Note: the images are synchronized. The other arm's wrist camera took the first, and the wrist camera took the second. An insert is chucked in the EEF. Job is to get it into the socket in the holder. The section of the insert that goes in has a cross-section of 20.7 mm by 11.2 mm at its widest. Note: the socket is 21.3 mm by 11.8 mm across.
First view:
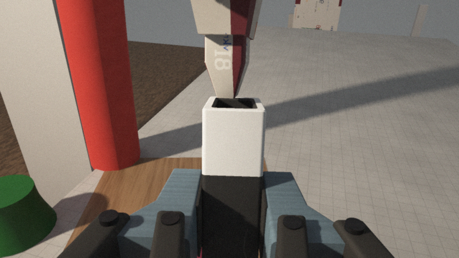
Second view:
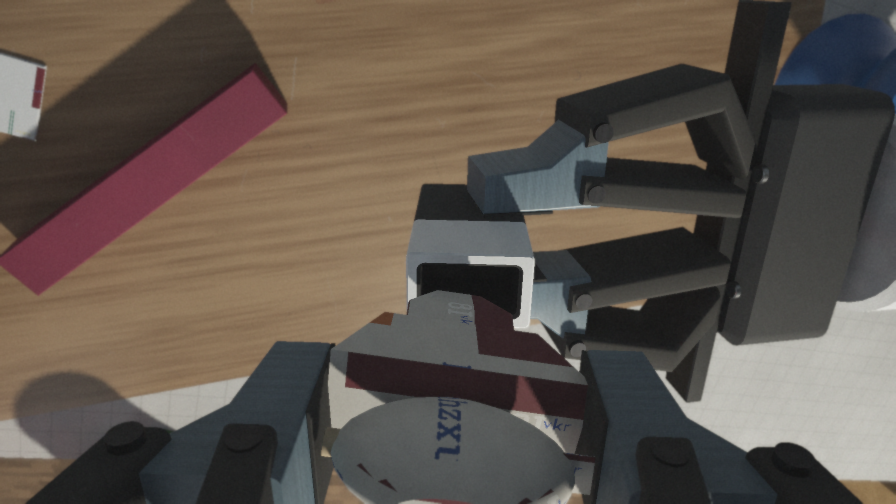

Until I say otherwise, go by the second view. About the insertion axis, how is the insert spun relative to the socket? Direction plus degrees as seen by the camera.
CW 8°

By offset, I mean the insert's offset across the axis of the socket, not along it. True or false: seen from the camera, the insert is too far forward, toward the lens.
False

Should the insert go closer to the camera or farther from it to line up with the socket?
Closer

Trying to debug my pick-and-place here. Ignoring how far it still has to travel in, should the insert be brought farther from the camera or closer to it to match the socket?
Closer

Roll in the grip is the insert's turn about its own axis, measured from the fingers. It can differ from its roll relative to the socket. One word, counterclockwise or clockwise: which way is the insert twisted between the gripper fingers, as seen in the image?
clockwise

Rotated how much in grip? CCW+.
-8°

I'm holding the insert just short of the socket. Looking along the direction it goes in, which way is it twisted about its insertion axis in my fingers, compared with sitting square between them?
Clockwise

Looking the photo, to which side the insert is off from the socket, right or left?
Left
